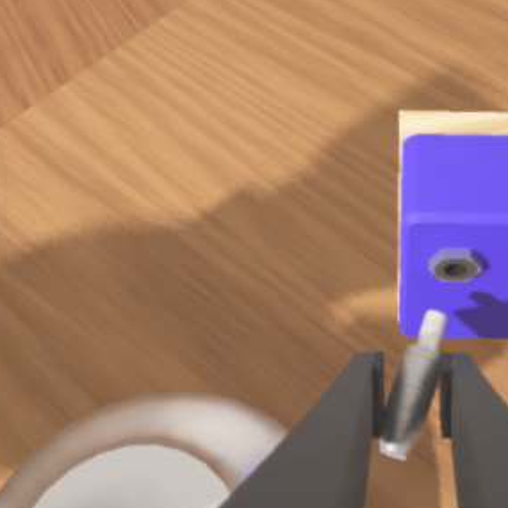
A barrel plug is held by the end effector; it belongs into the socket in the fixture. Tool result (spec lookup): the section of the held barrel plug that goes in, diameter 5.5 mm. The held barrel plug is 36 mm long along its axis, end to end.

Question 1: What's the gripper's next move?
Tilt the barrel plug's tail end 17° right and 5° to the near side, pivoting on its leading end. Shift the barrel plug 5 mm right and 7 mm to the near side. Then slide it straight in.
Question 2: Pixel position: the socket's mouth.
(455,269)
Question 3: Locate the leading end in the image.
(437,312)
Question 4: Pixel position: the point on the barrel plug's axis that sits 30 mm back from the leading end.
(400,429)
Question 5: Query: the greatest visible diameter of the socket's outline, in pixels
25 px
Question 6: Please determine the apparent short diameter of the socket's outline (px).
13 px
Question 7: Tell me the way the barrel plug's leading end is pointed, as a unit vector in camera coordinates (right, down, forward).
[0.30, -0.86, 0.41]
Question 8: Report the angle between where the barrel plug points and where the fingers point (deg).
56°
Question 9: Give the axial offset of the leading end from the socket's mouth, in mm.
8 mm
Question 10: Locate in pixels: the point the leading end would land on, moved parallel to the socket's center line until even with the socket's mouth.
(437,284)
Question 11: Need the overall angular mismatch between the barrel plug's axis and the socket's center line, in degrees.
18°
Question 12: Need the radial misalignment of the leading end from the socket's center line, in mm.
8 mm
